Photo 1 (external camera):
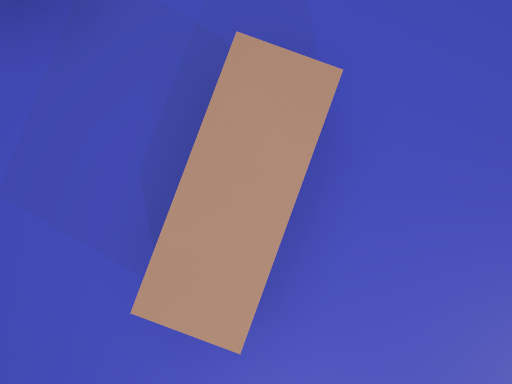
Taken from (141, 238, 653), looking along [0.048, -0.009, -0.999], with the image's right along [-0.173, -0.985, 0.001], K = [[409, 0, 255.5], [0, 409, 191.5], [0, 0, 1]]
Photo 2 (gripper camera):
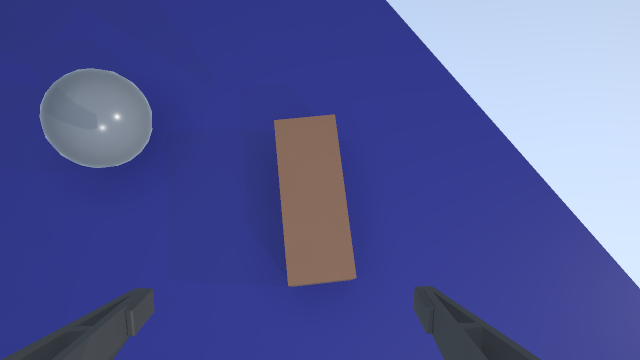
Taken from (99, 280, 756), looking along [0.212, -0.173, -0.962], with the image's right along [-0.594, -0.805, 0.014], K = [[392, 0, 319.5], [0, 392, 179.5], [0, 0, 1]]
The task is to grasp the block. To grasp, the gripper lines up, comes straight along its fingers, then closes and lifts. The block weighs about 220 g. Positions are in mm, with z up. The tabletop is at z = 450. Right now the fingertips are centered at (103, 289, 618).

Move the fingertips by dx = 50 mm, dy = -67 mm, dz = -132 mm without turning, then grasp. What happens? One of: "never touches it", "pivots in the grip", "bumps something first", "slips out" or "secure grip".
secure grip

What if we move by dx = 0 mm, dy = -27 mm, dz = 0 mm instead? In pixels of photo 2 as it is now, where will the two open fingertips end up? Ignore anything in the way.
(223, 250) and (473, 249)

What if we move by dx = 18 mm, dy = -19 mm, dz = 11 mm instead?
(164, 216) and (430, 215)
